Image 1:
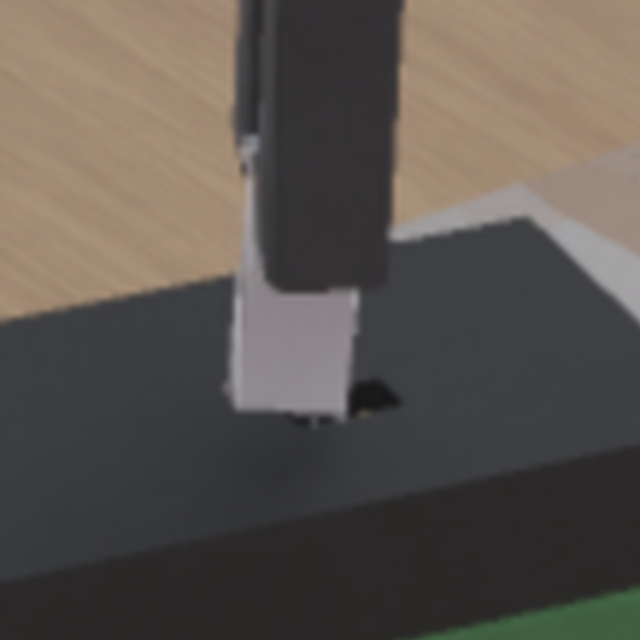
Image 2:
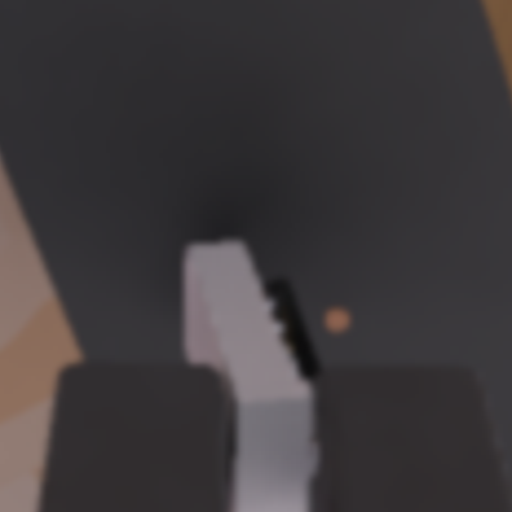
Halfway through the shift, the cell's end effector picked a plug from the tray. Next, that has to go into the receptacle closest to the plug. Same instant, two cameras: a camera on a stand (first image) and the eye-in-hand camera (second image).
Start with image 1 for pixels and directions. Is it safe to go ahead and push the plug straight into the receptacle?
Not yet. Swing the plug's rear end 3 degrees left and 11 degrees closer to the camera, pivoting on its leading end. Twist it 20 degrees counterclockwise, as seen from its rear end. Shift the plug 5 mm right and 6 mm farther from the camera. Then push it straight in.

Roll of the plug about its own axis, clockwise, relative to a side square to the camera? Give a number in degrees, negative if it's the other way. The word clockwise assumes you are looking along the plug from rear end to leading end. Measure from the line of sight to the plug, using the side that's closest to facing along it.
-9
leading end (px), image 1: (285, 404)
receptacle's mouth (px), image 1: (339, 402)
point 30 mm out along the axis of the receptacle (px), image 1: (352, 114)
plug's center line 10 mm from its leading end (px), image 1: (296, 300)
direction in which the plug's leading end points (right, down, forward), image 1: [-0.11, 0.95, 0.28]
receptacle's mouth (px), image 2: (277, 336)
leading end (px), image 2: (213, 294)
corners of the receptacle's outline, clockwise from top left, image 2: (229, 293), (287, 275), (325, 378), (268, 395)
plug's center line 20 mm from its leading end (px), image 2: (260, 429)
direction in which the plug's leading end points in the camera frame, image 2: [-0.17, -0.41, 0.90]
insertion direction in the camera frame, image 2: [0.01, -0.34, 0.94]
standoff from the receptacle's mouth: 3 mm
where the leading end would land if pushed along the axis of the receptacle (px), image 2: (213, 277)
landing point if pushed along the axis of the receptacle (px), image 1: (284, 435)

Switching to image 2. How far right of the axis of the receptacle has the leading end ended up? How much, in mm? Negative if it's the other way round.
-5

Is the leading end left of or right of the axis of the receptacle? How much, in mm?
left, 5 mm
